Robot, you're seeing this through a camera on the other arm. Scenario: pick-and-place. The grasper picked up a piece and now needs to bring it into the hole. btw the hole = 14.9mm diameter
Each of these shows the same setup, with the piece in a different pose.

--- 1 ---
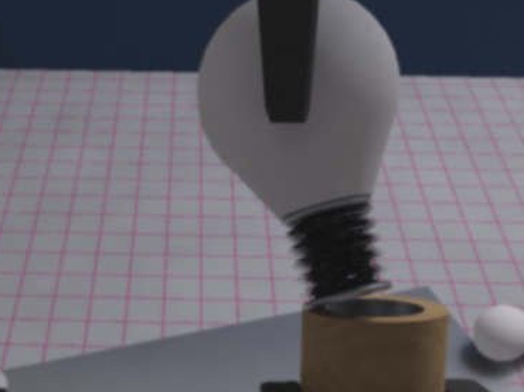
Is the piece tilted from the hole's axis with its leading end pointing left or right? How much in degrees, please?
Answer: Right, 16 degrees
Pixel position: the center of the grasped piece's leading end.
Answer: (348, 299)
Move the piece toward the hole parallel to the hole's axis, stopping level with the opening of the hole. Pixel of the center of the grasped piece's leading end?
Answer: (347, 314)
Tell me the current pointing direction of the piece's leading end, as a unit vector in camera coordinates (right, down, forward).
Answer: [0.24, 0.97, -0.01]
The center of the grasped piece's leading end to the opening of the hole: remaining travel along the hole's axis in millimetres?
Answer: 2.2 mm

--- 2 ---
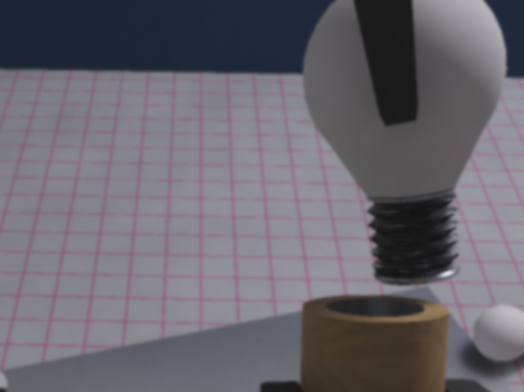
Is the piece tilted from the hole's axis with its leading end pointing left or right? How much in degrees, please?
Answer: Right, 7 degrees
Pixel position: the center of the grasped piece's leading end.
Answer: (416, 274)
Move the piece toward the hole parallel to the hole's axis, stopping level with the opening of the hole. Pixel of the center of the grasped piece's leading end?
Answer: (415, 297)
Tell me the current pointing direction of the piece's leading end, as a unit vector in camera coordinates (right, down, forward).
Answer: [0.15, 0.94, 0.29]
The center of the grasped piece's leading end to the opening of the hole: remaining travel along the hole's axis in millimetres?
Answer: 3.7 mm

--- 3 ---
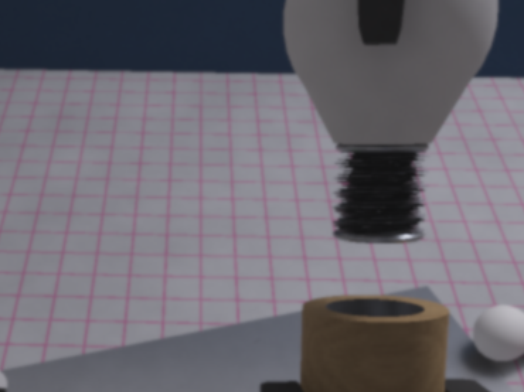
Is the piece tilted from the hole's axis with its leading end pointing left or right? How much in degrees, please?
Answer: 0 degrees
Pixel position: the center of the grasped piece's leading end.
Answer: (377, 238)
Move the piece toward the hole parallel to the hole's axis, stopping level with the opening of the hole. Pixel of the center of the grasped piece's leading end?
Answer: (374, 307)
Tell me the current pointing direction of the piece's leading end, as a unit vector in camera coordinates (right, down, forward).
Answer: [0.01, 0.97, 0.23]
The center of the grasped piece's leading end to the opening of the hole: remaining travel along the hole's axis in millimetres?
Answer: 10.6 mm

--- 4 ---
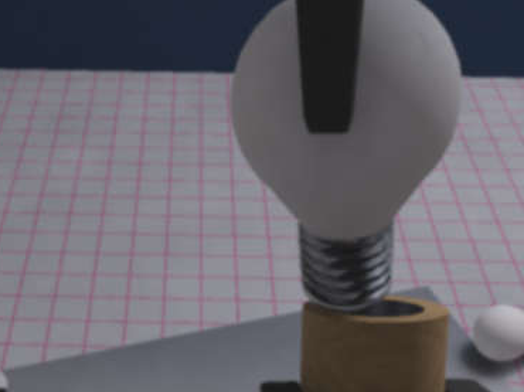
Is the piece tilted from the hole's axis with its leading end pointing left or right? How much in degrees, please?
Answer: Right, 2 degrees
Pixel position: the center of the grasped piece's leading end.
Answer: (346, 284)
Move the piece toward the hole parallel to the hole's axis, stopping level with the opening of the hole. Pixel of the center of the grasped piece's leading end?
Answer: (345, 306)
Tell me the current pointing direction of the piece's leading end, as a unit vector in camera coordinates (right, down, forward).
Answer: [0.15, 0.72, 0.68]
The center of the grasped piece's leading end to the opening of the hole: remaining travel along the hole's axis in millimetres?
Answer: 3.4 mm

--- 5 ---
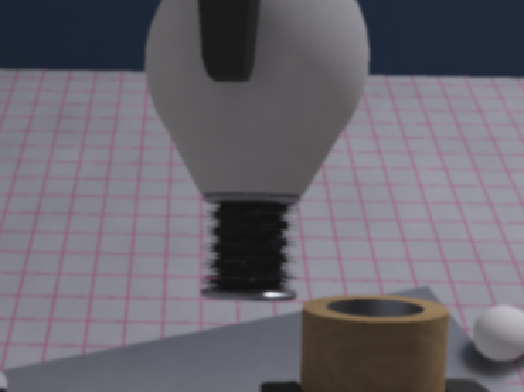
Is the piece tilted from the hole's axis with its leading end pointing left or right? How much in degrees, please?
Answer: Left, 1 degree
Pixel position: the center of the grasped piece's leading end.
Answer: (248, 297)
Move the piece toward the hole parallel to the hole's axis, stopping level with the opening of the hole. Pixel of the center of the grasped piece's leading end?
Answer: (247, 327)
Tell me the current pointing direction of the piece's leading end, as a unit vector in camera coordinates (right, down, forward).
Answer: [-0.02, 0.99, 0.12]
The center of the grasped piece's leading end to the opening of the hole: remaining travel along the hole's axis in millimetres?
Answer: 4.2 mm
